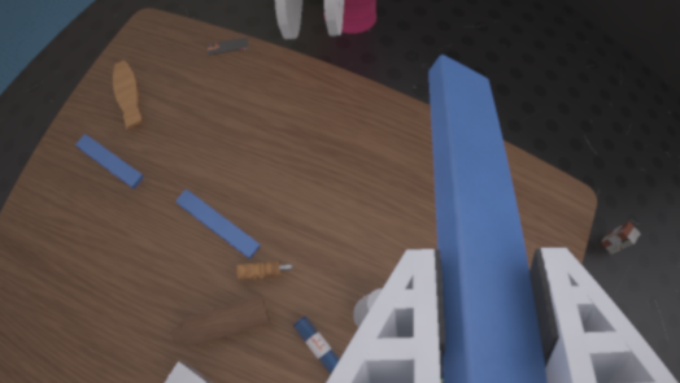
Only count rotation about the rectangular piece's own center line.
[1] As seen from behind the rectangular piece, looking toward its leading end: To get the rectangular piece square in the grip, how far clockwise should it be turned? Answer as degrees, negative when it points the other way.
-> -31.2
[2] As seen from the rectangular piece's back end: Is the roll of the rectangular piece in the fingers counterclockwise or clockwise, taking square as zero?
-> Clockwise
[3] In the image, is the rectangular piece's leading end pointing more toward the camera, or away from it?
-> Away
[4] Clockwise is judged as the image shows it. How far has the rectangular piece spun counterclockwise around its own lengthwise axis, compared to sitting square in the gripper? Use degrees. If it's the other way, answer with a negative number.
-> -31.2
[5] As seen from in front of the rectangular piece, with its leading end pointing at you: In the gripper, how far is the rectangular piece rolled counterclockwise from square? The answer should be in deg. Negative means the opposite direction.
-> 31.2
